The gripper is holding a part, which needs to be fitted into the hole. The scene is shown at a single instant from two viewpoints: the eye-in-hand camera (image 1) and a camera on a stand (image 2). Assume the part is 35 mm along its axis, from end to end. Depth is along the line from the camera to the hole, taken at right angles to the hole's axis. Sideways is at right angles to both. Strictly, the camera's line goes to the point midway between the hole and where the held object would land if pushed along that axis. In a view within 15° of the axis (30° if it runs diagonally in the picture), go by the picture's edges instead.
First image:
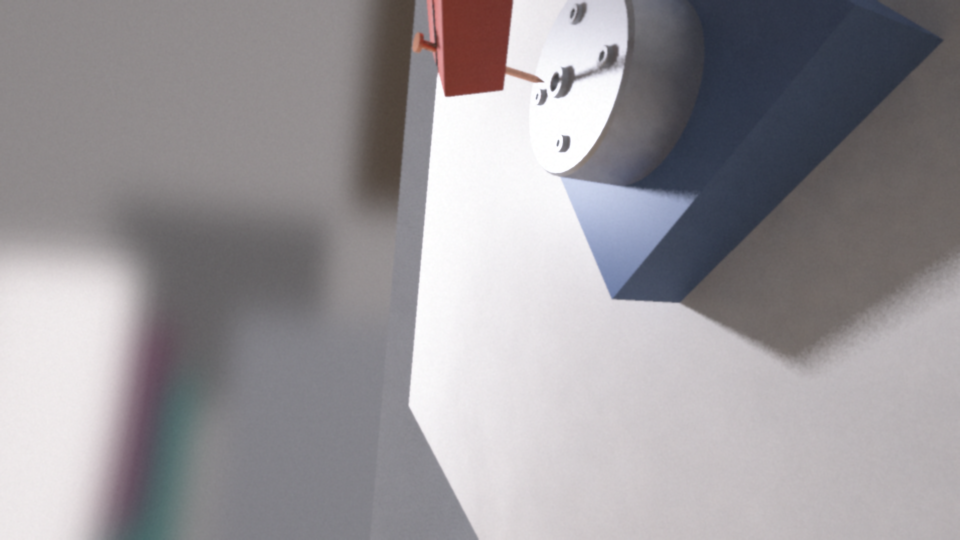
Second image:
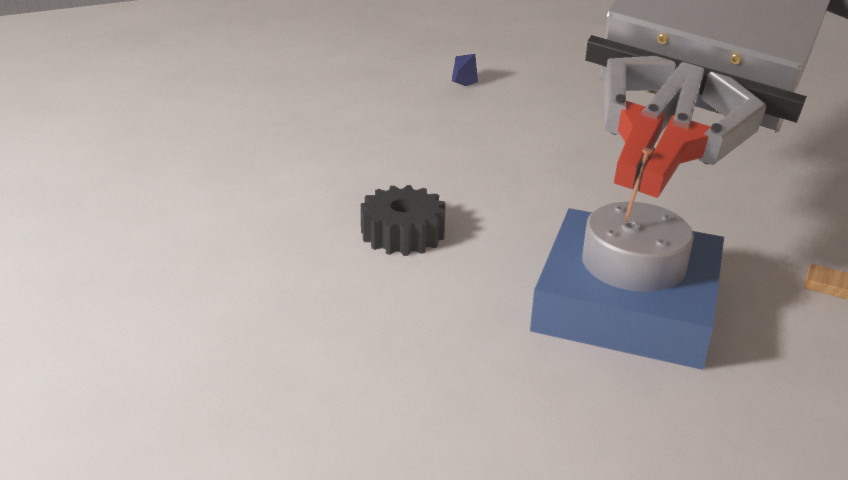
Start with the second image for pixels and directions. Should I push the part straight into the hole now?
Not yet. Tilt the part's tail end 7° left and 6° closer to the camera, pivoting on its leading end. Shift the part 3 mm right and 2 mm farther from the camera. Then slide it straight in.
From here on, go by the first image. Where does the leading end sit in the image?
(544, 82)
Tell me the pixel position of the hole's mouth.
(554, 81)
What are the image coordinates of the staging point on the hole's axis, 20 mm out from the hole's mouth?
(479, 64)
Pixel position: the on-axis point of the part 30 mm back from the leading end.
(437, 48)
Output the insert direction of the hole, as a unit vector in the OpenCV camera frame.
[0.93, 0.07, 0.35]
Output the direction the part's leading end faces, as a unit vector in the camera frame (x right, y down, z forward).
[0.87, 0.06, 0.49]
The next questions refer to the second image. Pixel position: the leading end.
(625, 223)
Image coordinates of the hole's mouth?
(631, 224)
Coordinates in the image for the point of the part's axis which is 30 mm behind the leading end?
(644, 160)
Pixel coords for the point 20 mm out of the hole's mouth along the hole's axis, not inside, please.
(637, 184)
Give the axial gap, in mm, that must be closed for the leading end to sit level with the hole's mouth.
1 mm
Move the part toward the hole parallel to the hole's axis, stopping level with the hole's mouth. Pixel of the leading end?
(624, 225)
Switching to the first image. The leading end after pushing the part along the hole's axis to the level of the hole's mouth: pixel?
(549, 83)
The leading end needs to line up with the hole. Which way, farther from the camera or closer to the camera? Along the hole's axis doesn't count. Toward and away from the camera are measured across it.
closer
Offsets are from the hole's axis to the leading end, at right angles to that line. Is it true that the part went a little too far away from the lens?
Yes
